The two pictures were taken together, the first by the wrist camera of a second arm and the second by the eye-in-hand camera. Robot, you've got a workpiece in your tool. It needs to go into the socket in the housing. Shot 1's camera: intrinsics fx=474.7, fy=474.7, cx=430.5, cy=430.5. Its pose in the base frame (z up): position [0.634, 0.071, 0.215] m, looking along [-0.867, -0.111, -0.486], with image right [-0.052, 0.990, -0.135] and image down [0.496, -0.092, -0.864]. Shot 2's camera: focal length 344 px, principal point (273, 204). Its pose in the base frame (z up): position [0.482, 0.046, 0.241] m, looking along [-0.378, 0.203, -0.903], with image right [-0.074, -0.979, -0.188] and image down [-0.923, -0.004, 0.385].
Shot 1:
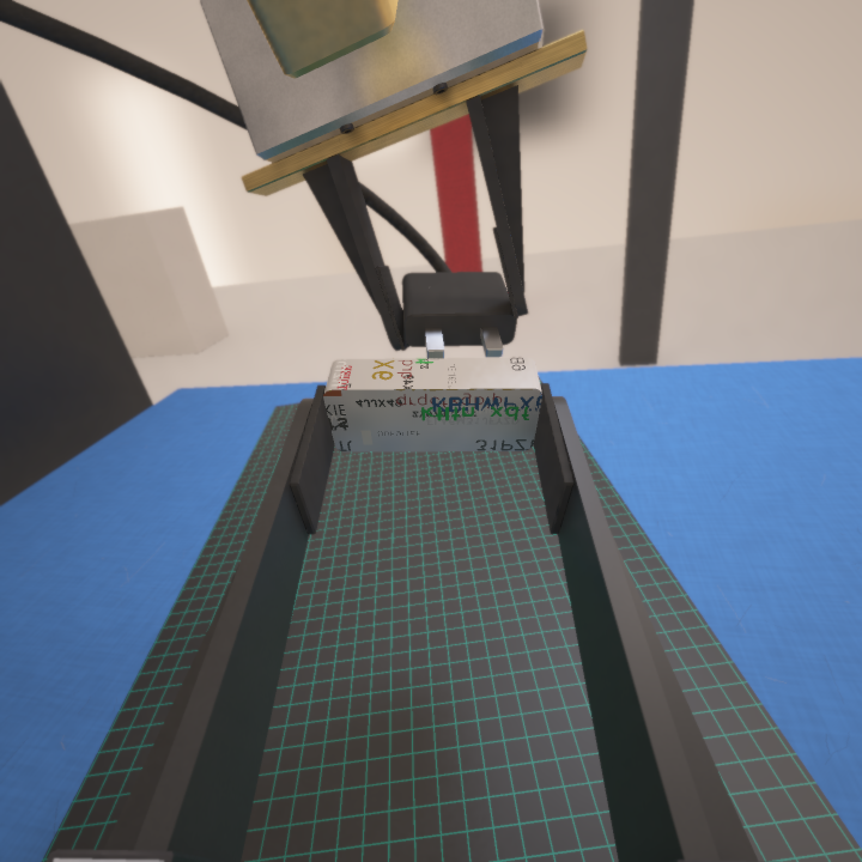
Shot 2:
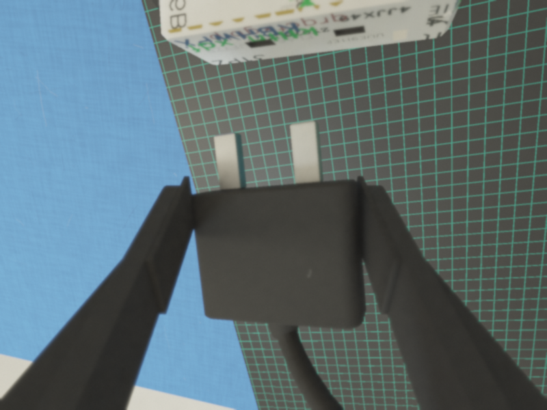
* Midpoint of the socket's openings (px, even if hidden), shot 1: (434, 387)
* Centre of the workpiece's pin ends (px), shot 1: (465, 354)
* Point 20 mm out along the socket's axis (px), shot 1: (435, 352)
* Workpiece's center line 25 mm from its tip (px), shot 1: (458, 318)
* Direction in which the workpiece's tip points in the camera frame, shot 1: [0.07, 0.70, -0.71]
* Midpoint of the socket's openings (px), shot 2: (303, 37)
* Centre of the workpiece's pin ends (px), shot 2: (264, 128)
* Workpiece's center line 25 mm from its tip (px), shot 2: (273, 221)
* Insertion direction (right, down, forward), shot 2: [-0.02, -0.99, -0.13]
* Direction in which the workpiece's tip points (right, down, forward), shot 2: [-0.10, -0.99, -0.10]
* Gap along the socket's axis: 20.8 mm
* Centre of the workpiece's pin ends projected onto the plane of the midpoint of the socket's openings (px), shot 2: (262, 45)
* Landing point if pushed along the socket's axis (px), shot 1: (467, 390)
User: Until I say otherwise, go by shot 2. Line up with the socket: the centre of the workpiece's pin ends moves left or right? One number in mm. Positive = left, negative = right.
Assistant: -10.2
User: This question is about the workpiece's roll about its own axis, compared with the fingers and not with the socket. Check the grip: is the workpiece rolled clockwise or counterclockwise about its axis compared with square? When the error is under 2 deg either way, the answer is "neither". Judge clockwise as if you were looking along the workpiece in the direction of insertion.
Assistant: Counterclockwise
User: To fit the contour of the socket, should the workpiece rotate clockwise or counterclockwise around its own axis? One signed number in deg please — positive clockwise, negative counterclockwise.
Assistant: 2
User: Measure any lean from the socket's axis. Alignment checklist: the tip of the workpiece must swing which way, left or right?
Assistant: right
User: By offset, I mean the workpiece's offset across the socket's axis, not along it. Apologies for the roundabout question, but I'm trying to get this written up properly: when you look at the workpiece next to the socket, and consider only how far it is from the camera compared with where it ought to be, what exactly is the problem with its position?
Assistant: It's too far from the camera
